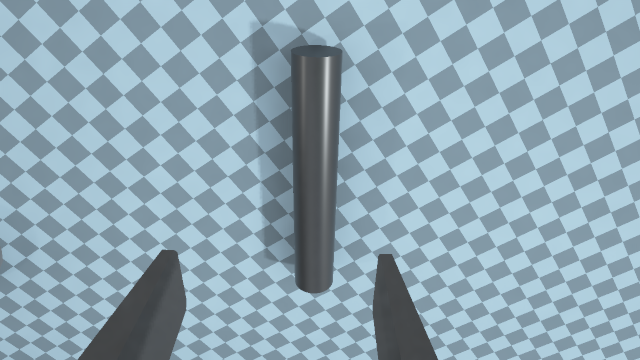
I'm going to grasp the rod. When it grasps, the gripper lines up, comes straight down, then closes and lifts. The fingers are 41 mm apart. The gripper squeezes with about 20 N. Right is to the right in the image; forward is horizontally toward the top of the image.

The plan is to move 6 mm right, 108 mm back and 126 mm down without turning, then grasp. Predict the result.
It's held firmly, and lifts cleanly.
